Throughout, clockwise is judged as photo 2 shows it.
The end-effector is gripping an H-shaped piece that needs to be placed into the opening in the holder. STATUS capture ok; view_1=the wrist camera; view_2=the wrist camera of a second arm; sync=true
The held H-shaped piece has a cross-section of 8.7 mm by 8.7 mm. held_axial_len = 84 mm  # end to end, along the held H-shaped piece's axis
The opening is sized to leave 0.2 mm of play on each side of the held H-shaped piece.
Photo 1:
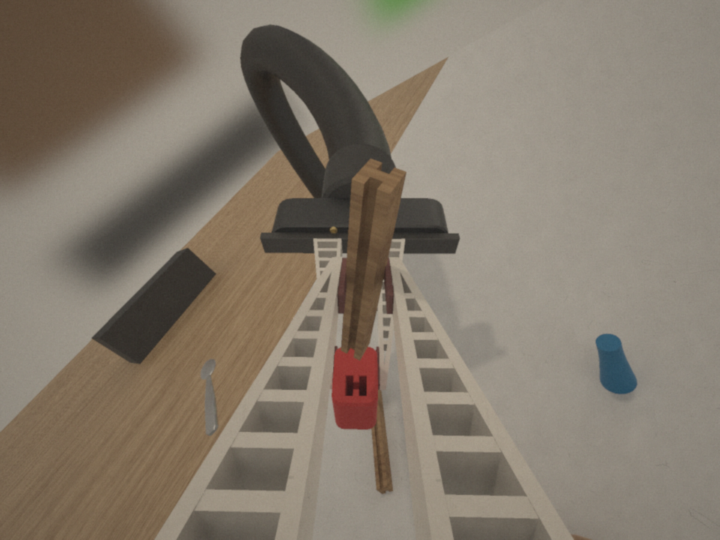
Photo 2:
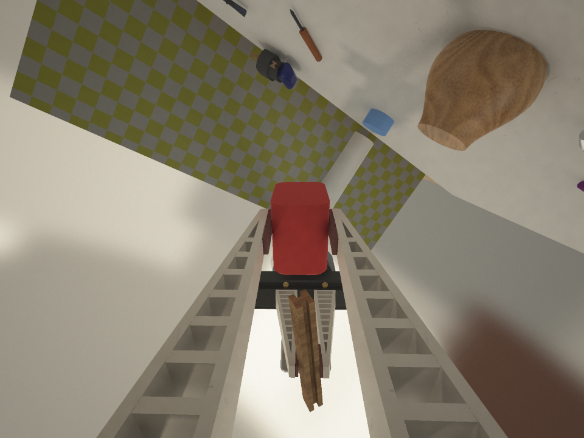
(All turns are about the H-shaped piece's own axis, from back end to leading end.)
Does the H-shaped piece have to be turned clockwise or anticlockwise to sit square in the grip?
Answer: clockwise
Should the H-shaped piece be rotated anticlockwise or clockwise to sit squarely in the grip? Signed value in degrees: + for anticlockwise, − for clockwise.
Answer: -27
